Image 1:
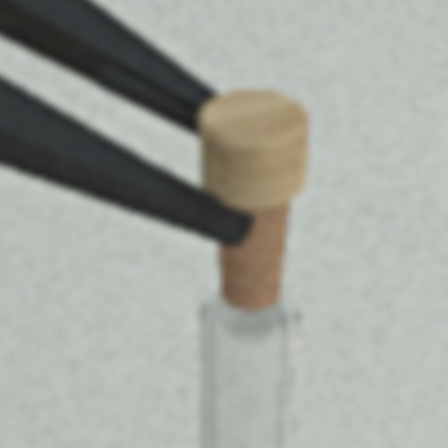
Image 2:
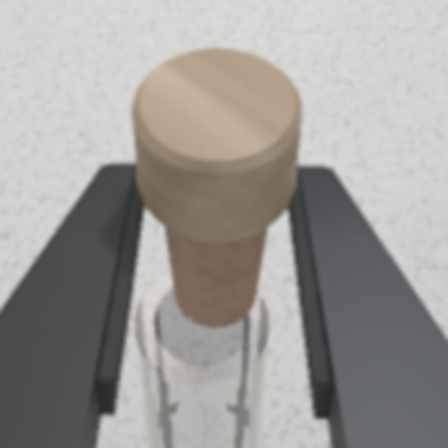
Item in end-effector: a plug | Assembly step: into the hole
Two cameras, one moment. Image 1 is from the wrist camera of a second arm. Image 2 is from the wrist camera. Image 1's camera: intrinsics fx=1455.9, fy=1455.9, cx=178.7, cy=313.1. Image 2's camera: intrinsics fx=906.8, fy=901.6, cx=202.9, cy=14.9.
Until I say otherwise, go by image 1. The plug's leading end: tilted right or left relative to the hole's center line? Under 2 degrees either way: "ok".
ok
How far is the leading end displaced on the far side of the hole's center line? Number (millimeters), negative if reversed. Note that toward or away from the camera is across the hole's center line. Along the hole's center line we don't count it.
-2
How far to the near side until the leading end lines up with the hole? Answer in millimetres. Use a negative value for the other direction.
-2
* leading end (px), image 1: x=250, y=292
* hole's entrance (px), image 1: x=249, y=313
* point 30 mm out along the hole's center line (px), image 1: x=252, y=186
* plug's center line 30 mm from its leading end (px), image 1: x=253, y=160
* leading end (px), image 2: x=215, y=290
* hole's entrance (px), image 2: x=202, y=320
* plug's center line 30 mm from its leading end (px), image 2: x=216, y=155
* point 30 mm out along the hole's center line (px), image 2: x=200, y=195
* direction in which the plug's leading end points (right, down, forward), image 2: [0.00, 0.75, 0.66]
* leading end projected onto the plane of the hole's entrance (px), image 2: x=215, y=316
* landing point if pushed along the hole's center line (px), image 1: x=250, y=320
